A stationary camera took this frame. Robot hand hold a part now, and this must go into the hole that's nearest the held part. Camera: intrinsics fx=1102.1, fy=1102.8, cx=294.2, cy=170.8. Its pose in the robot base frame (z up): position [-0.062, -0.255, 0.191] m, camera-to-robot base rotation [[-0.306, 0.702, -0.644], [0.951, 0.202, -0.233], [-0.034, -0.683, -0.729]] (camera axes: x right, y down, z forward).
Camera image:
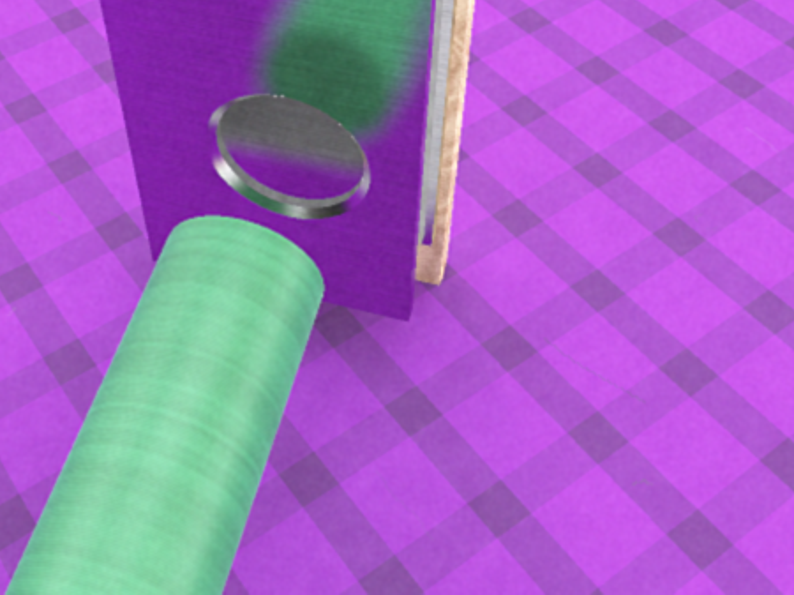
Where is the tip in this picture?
[244, 268]

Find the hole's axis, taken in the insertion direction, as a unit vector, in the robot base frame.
[-1.00, 0.00, 0.00]

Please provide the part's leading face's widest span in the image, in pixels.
164

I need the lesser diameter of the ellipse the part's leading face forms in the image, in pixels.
85

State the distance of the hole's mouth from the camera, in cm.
21.7 cm

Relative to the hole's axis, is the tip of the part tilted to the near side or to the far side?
near side

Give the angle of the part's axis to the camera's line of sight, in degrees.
59

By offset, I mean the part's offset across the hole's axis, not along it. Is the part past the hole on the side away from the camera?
Yes

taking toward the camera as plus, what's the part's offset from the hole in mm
-3 mm

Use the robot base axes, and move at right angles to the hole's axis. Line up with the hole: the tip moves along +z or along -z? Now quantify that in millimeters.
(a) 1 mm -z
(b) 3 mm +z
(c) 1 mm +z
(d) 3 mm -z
b

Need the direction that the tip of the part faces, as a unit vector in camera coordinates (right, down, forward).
[0.29, -0.74, 0.60]

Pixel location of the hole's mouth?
[286, 159]

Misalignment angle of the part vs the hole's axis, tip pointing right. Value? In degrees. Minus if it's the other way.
-2

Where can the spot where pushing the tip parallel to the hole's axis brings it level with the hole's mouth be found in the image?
[287, 171]

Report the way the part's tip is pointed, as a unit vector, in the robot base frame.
[-1.00, -0.01, 0.06]

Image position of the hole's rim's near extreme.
[307, 111]

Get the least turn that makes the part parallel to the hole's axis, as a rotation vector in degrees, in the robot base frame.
[0, -3, -1]

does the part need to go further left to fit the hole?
yes

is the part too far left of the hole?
no

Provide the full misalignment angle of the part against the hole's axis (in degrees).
4
